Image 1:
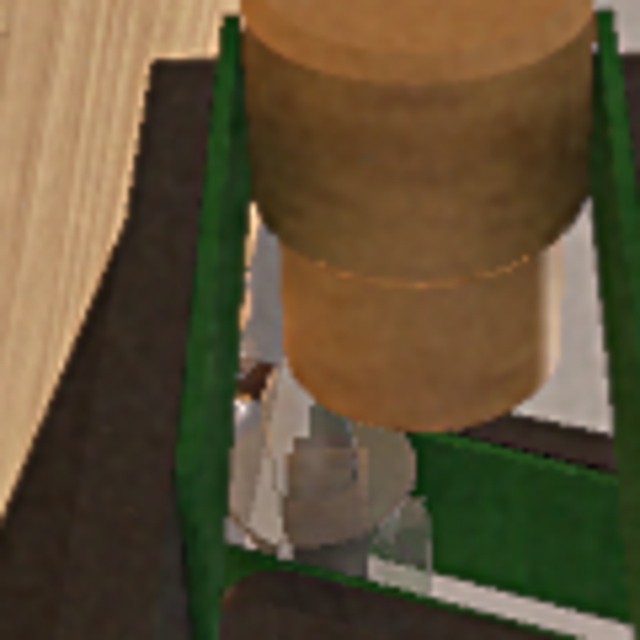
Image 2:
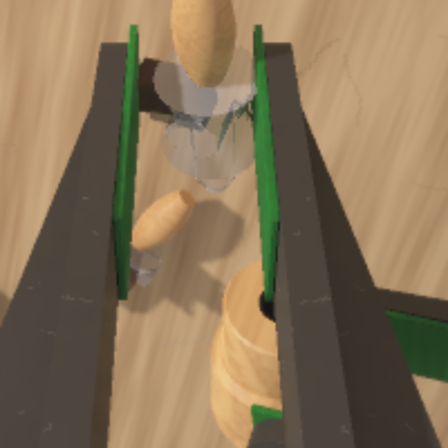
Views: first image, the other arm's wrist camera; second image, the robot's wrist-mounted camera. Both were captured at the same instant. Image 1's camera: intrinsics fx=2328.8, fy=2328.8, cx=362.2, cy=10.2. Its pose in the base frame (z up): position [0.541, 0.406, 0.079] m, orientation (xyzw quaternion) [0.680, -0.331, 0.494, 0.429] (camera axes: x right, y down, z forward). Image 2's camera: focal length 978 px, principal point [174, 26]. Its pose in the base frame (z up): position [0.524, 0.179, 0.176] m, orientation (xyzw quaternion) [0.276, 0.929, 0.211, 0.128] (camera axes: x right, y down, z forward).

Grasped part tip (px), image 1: [299, 366]
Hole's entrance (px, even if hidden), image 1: [421, 347]
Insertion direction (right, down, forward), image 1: [-0.02, -0.87, -0.49]
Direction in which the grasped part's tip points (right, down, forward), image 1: [-0.11, -0.85, -0.52]
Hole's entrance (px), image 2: [282, 303]
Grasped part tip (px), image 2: [216, 184]
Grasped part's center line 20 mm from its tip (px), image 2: [209, 90]
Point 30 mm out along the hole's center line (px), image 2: [294, 158]
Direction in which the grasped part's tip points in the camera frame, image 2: [0.08, 0.75, 0.66]
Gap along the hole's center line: 12 mm
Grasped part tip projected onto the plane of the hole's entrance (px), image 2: [215, 236]
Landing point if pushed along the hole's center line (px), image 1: [293, 228]
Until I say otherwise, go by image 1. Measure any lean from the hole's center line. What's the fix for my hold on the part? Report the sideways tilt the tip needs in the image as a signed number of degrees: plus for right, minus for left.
5°
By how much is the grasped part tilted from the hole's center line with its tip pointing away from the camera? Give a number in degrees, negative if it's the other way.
-2
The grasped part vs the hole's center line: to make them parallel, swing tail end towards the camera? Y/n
Yes
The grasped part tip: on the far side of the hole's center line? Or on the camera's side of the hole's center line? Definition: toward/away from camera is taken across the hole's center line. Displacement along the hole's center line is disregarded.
Far side
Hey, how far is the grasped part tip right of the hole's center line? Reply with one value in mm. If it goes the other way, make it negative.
-8
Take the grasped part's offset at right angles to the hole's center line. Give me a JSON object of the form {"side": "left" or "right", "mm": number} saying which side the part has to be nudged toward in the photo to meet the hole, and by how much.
{"side": "right", "mm": 8}
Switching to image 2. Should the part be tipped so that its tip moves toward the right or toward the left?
Its tip should move toward the left.
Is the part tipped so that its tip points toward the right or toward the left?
Its tip points toward the right.
